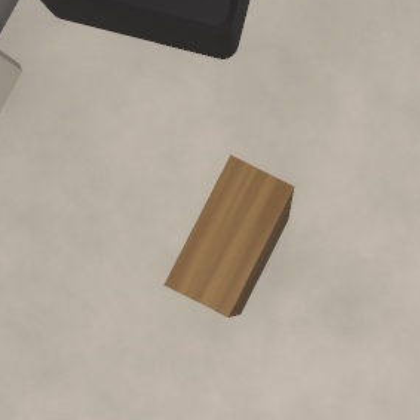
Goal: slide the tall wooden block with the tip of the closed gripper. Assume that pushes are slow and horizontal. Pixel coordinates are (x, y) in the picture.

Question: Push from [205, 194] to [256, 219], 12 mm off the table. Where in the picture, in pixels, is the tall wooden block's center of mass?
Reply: [236, 247]

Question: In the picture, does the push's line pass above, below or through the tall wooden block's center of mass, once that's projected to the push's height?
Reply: Above it

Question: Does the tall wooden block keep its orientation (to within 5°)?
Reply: No.
